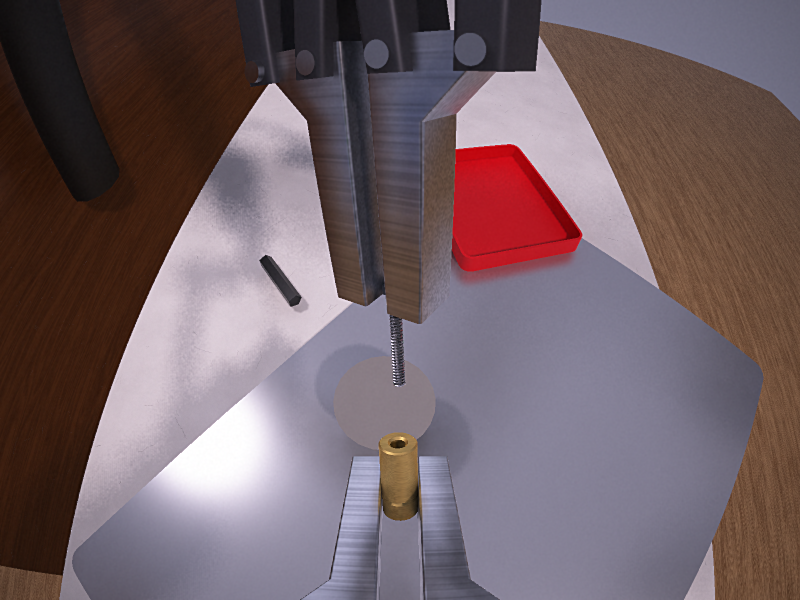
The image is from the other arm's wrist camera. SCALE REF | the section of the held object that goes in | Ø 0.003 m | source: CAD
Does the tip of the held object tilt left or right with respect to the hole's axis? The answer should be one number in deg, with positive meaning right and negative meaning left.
+0.9

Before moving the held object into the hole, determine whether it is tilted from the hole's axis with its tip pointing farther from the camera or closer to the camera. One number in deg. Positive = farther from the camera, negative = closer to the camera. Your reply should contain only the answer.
-1.6

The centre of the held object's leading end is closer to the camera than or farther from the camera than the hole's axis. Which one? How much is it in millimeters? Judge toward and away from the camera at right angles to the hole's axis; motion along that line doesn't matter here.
Farther, 3.0 mm

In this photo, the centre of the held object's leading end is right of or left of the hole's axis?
Right

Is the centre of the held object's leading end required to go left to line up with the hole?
Yes

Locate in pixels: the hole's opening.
(397, 442)

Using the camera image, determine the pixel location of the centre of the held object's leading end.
(399, 384)

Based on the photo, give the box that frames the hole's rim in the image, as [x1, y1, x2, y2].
[390, 437, 405, 446]

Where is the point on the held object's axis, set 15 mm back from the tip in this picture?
(396, 323)

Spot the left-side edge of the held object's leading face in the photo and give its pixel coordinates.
(392, 384)

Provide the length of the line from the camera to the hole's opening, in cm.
10.4 cm

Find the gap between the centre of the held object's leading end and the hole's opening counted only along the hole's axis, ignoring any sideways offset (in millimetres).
14.5 mm

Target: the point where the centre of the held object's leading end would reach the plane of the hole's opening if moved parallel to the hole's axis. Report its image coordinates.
(400, 435)
